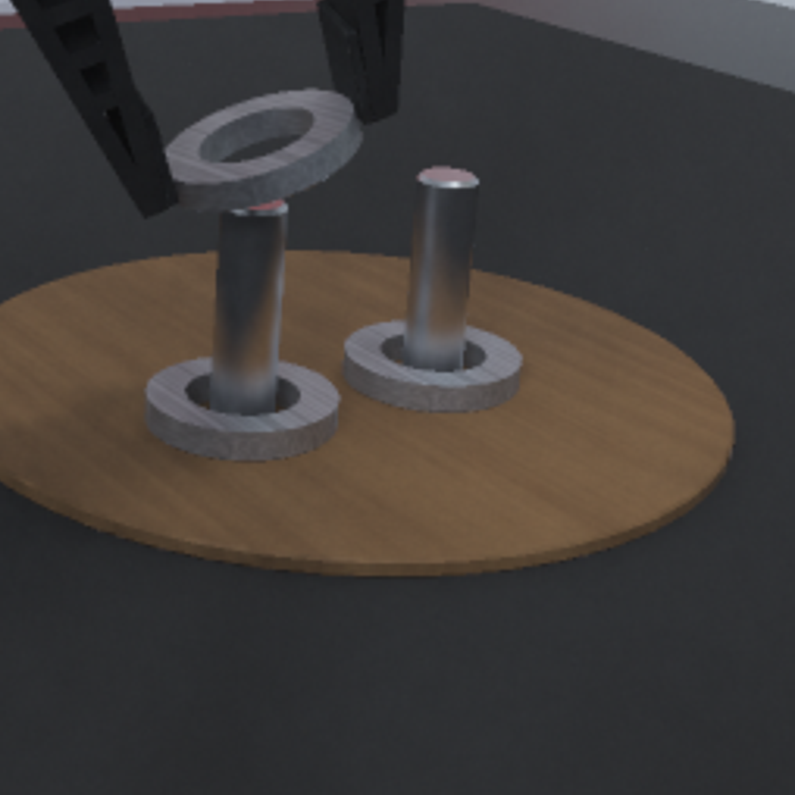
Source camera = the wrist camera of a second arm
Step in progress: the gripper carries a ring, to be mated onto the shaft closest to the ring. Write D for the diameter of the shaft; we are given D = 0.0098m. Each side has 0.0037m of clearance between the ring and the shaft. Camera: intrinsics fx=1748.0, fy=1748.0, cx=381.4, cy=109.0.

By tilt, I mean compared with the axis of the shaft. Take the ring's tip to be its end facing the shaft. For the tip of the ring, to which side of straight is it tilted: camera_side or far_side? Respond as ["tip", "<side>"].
["tip", "far_side"]

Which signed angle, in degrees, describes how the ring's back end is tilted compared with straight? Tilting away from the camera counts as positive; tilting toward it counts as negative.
-9°

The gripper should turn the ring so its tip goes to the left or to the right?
So the tip goes to the left.

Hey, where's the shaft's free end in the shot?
(254, 201)

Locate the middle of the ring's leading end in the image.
(265, 163)

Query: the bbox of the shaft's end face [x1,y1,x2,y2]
[226, 193, 283, 209]

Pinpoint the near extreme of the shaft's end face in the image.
(254, 209)

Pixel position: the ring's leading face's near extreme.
(268, 204)

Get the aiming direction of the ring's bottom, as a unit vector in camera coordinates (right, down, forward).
[0.26, 0.89, 0.37]

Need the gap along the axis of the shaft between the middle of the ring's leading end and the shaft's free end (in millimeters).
6

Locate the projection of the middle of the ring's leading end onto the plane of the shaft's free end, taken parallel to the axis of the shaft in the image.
(262, 204)
